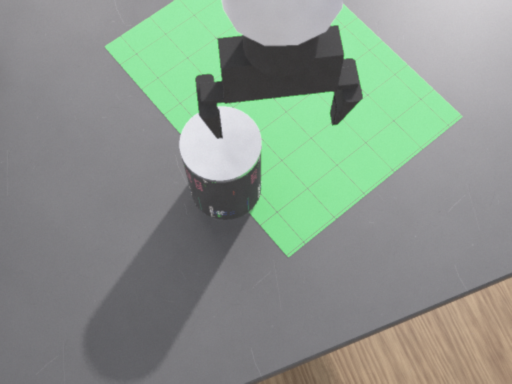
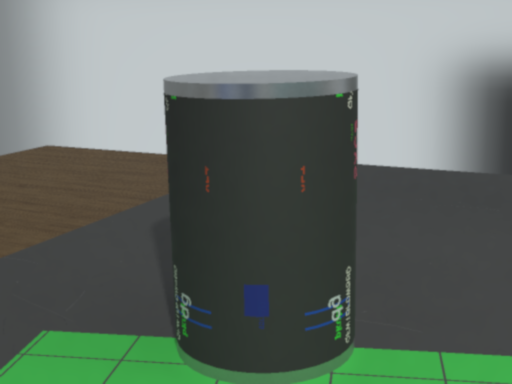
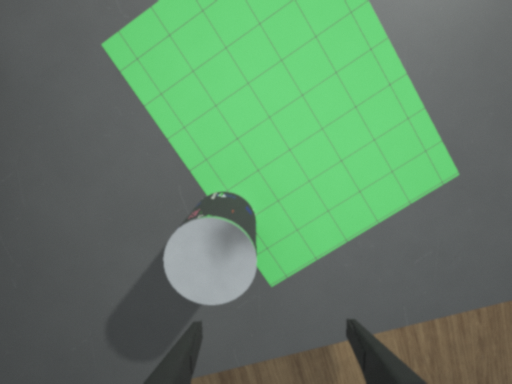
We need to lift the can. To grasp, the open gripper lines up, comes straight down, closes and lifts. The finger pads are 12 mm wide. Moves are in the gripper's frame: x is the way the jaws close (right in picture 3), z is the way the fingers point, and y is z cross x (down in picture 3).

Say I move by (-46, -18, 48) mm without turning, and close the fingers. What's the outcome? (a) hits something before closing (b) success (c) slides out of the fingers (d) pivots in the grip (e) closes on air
e
